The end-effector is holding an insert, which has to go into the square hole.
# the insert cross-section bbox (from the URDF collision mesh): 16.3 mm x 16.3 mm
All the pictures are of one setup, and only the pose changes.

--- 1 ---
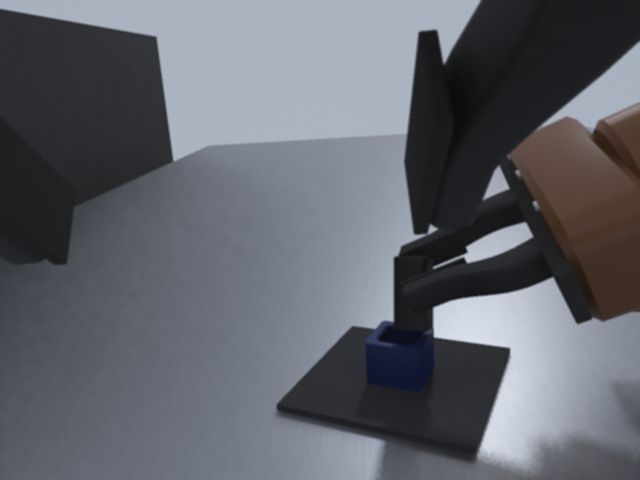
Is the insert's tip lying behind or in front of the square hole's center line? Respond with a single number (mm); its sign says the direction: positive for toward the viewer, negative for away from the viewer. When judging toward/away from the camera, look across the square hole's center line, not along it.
1.9
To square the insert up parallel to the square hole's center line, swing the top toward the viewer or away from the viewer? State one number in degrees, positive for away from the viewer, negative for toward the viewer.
-17
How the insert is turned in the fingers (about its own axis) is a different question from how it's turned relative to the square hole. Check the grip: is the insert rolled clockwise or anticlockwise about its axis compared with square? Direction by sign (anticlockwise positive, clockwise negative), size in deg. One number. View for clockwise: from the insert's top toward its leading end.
-22
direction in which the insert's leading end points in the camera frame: [0.00, 1.00, -0.02]
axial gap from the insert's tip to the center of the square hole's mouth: 3.5 mm

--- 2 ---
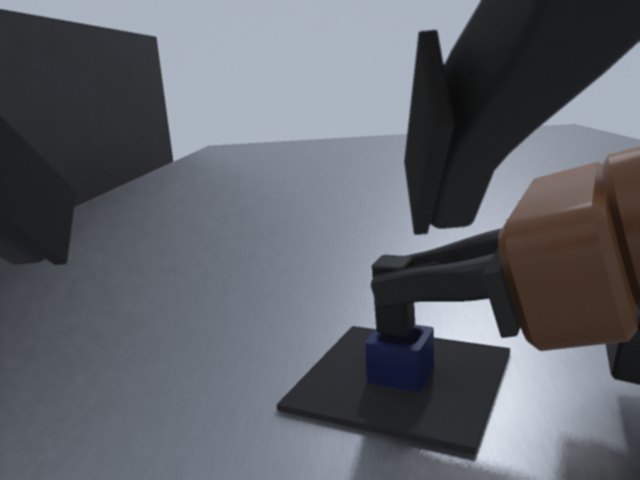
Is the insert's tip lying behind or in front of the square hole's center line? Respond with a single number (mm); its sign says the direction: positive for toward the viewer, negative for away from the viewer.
-0.6
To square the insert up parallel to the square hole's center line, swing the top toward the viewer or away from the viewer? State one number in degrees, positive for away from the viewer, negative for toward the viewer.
2
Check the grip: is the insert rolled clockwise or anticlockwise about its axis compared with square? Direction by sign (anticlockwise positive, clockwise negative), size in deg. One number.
0
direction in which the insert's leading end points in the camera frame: [0.10, 0.95, 0.31]
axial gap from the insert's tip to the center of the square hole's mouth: 3.0 mm

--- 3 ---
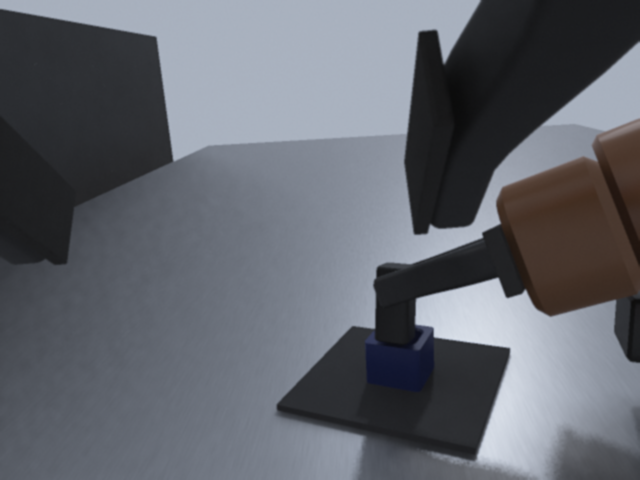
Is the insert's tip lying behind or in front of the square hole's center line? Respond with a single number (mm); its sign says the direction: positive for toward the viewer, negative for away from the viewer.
7.8
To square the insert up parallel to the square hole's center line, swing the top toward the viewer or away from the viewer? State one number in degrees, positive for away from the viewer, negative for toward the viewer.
-10
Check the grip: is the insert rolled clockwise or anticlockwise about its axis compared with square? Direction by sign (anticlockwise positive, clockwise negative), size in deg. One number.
0
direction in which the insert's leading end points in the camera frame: [-0.01, 0.99, 0.12]
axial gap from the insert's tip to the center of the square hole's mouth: 1.4 mm

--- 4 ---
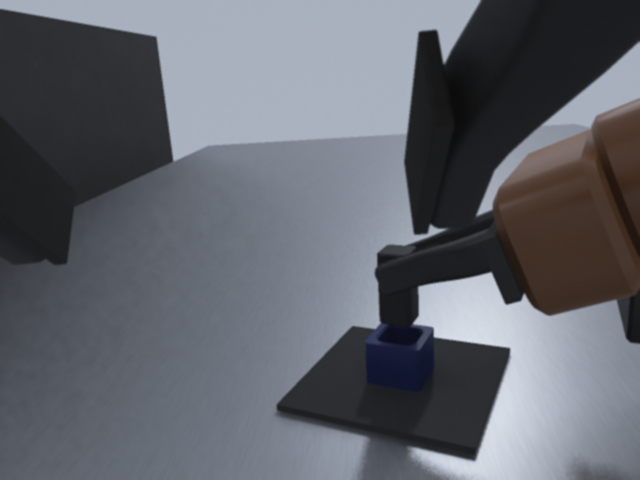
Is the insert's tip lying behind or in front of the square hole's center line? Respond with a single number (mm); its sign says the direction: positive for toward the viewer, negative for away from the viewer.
0.0
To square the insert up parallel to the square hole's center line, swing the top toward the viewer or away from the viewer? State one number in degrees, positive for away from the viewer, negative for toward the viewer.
0
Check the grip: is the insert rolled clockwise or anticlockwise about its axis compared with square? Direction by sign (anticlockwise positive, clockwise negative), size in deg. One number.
0
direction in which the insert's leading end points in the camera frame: [0.07, 0.96, 0.27]
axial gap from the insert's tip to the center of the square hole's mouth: 8.0 mm

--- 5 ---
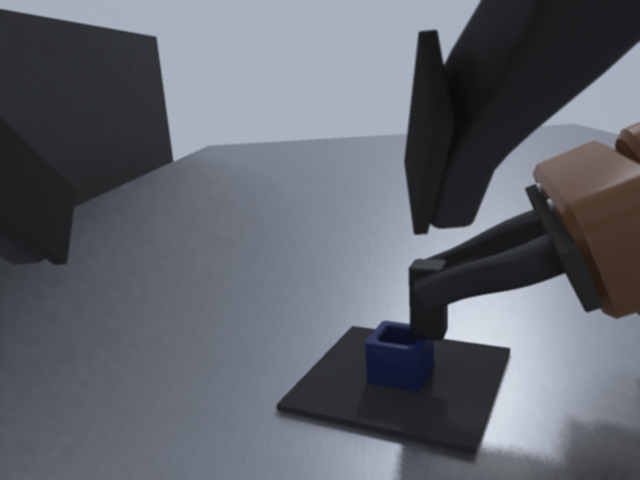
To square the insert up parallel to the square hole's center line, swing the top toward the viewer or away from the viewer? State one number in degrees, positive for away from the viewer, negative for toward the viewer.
-1
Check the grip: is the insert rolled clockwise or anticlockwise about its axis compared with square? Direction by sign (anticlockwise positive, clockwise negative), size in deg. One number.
-9
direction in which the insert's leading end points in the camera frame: [0.06, 0.96, 0.26]
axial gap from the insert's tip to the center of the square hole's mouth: 0.3 mm
